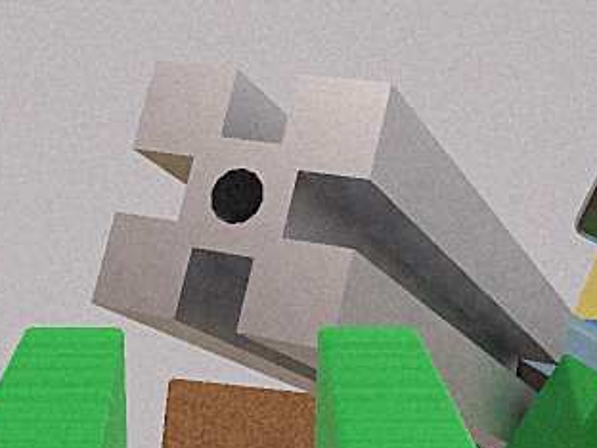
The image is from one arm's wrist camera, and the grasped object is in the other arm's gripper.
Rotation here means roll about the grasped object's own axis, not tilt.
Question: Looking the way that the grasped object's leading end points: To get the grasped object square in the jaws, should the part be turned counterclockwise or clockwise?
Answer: Counterclockwise
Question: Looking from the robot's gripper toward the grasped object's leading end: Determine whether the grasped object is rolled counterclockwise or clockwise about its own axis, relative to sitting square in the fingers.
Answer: Clockwise
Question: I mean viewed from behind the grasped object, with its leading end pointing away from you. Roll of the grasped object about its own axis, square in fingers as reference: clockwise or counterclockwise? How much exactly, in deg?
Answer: 21 deg clockwise
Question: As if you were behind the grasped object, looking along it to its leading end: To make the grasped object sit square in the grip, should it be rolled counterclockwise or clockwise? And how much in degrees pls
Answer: 21 deg counterclockwise
